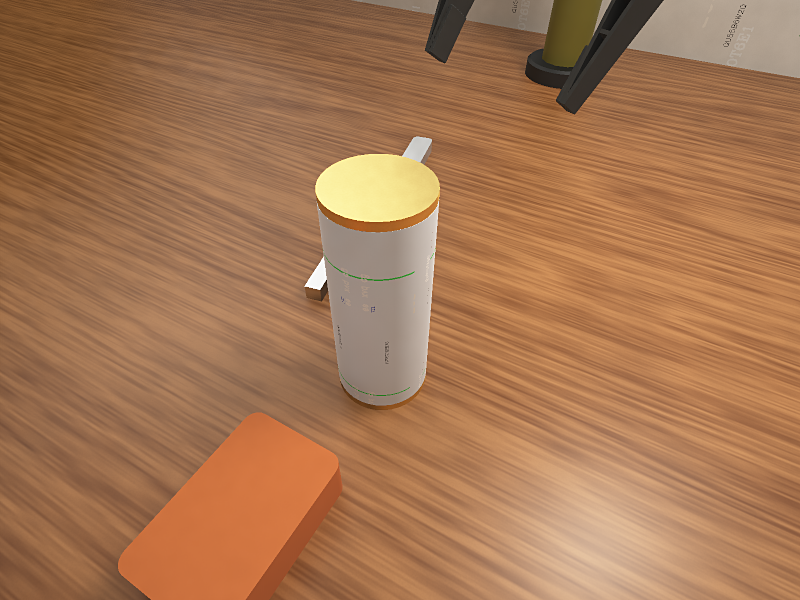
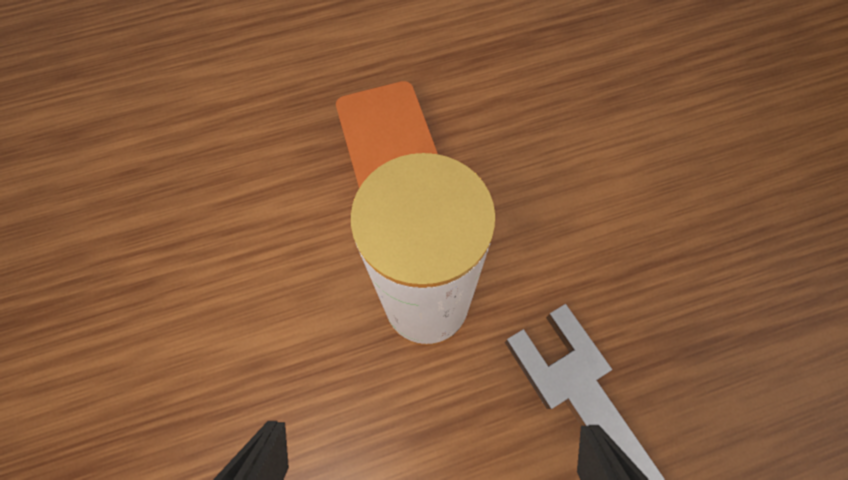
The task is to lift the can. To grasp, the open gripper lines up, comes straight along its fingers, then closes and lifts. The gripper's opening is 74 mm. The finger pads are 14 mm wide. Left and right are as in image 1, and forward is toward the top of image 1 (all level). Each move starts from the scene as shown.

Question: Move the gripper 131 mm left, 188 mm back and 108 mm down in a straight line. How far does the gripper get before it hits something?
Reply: About 75 mm

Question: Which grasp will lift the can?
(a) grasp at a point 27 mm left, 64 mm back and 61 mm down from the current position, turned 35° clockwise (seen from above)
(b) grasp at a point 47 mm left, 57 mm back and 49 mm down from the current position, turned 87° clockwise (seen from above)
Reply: (b)

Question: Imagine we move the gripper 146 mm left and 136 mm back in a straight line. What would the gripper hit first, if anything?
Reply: Nothing

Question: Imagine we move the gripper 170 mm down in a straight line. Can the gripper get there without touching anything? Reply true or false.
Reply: false

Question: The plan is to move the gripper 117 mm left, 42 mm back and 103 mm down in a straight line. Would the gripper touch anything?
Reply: Yes
